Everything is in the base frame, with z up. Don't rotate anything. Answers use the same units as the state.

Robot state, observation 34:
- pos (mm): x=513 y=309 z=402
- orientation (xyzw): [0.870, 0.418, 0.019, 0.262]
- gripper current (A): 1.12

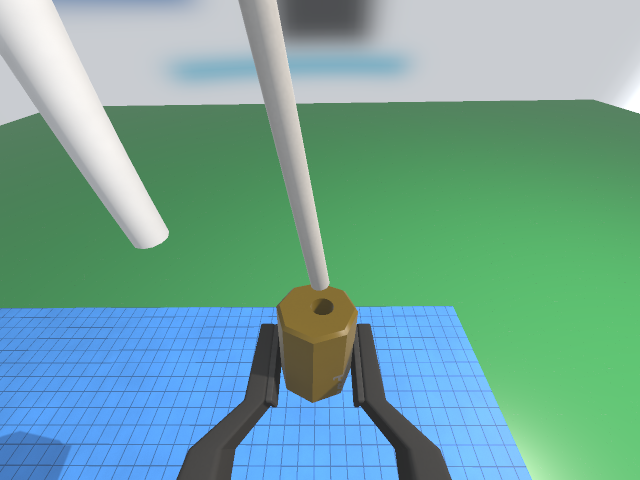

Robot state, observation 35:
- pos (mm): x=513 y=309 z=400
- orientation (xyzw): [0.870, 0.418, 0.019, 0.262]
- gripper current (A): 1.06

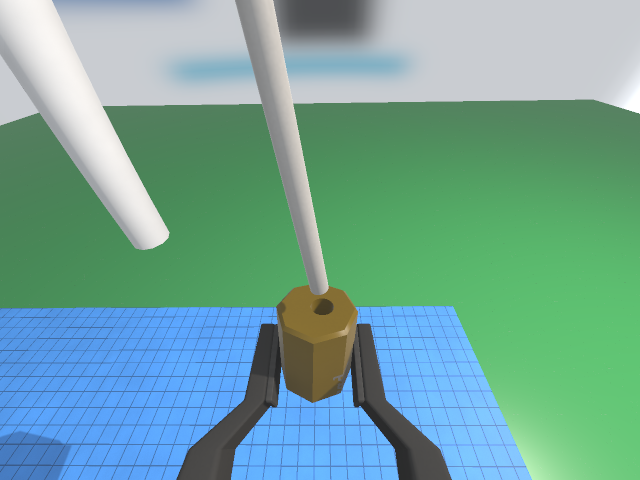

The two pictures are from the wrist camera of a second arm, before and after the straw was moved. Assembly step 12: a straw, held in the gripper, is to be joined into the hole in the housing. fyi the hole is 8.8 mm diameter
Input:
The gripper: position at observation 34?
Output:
x=513 y=309 z=402
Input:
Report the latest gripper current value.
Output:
1.06 A
